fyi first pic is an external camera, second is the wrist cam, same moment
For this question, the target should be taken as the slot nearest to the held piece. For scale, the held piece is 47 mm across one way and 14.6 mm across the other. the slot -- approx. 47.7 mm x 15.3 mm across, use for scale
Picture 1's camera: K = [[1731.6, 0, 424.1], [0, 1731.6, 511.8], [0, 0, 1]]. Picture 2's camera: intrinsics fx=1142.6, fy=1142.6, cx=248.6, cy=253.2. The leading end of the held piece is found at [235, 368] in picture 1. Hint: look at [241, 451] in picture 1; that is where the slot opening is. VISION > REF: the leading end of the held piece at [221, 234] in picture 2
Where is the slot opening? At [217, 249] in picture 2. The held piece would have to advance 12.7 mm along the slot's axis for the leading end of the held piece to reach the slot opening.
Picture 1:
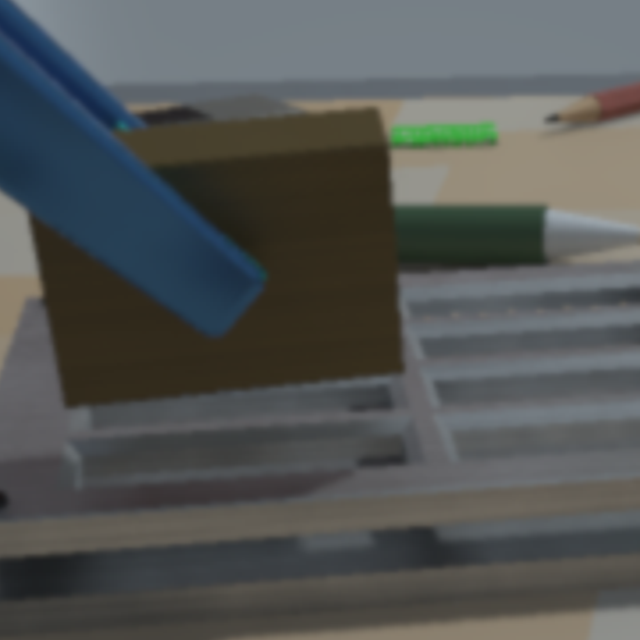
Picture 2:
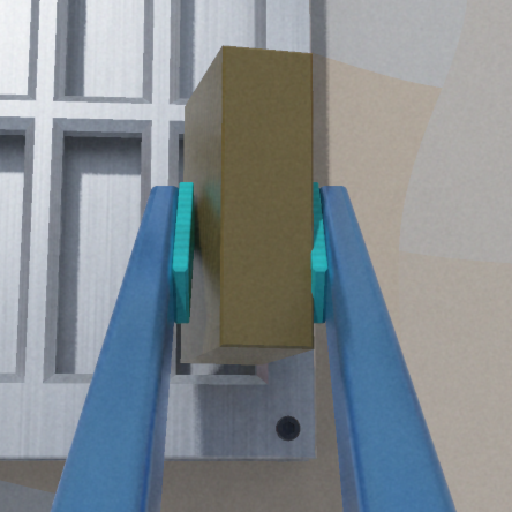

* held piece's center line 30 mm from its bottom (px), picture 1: [209, 167]
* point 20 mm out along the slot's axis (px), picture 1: [230, 318]
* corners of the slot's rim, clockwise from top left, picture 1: [78, 443], [400, 421], [410, 459], [70, 483]
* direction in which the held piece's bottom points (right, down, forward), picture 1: [0.05, 0.84, 0.54]
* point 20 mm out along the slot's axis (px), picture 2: [223, 225]
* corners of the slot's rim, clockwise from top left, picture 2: [178, 130], [256, 132], [257, 373], [176, 373]
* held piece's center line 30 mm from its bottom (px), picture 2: [262, 199]
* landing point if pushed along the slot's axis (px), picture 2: [218, 249]
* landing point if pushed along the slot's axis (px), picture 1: [241, 451]
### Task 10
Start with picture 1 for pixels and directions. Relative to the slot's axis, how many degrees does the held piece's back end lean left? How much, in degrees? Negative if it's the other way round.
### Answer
2
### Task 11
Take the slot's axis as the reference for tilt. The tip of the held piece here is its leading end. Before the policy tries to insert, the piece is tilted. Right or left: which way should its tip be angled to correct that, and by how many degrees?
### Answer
Left, 2 degrees
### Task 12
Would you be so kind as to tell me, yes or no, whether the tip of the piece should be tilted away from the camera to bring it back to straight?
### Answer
No
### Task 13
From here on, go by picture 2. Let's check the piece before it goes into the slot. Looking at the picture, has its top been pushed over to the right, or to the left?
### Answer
Right
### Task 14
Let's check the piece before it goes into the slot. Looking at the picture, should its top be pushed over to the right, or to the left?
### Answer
Left
